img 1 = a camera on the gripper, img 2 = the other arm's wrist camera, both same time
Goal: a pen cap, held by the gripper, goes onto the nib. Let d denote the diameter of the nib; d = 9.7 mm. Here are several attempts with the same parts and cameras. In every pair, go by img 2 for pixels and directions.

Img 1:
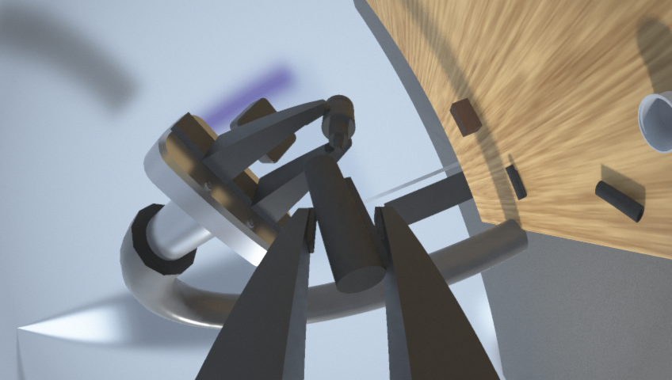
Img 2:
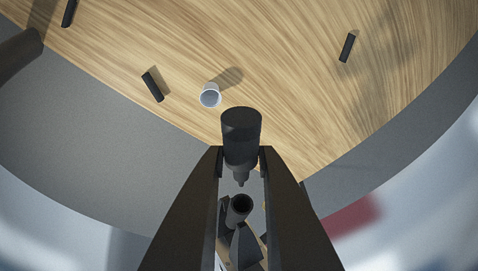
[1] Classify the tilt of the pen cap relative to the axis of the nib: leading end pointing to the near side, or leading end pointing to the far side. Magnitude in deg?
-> near side, 13°

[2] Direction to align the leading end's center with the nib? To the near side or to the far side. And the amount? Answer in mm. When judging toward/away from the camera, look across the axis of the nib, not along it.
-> far side, 7.7 mm

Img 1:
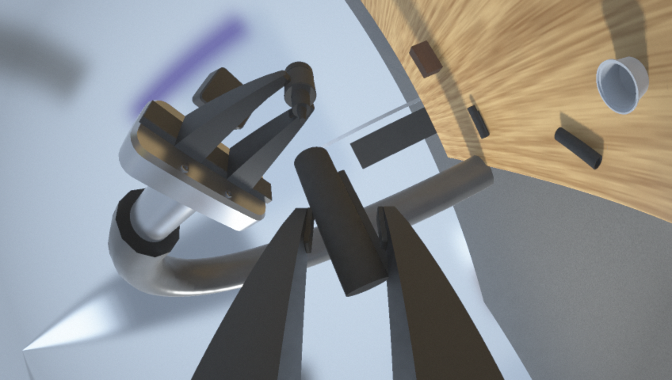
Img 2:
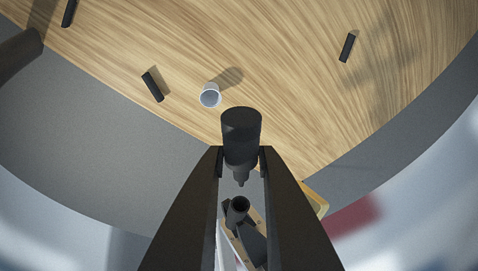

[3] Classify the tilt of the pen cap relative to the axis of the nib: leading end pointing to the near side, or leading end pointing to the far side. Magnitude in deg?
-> near side, 9°

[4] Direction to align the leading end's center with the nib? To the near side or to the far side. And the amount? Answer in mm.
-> near side, 1.8 mm
